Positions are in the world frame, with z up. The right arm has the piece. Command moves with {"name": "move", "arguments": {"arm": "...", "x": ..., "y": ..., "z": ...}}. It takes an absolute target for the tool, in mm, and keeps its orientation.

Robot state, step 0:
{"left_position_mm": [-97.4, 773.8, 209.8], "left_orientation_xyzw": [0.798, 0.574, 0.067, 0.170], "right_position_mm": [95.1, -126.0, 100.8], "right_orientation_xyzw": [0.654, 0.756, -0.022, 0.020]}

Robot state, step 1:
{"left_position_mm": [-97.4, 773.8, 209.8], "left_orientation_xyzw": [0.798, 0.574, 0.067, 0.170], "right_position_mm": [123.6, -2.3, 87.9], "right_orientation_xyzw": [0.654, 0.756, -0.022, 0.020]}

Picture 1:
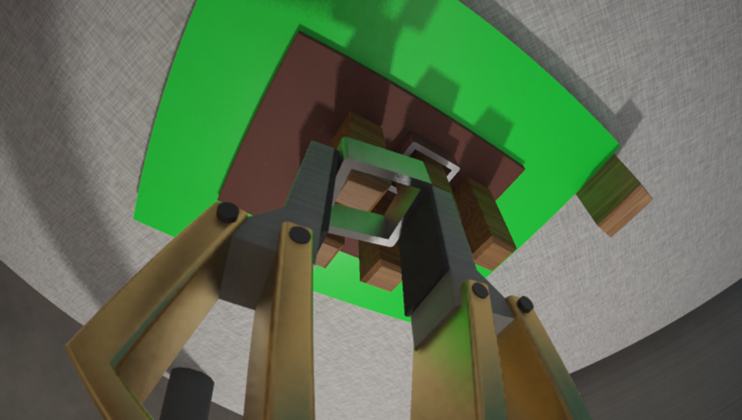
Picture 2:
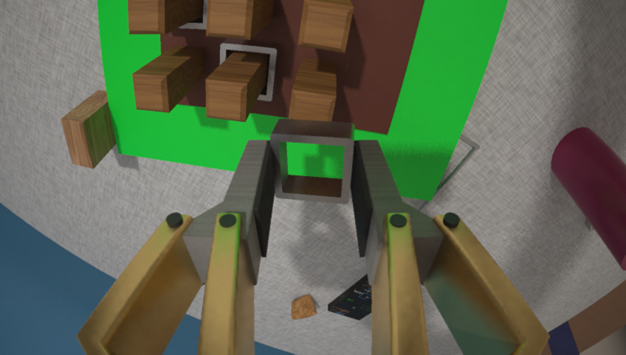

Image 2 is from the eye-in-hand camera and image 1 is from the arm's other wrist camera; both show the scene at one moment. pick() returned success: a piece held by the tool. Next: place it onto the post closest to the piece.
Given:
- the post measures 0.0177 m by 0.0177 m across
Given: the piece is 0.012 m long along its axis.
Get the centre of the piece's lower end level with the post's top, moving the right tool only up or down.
{"name": "move", "arguments": {"arm": "right", "x": 123.6, "y": -2.3, "z": 78.1}}

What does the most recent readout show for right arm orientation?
[0.654, 0.756, -0.022, 0.020]
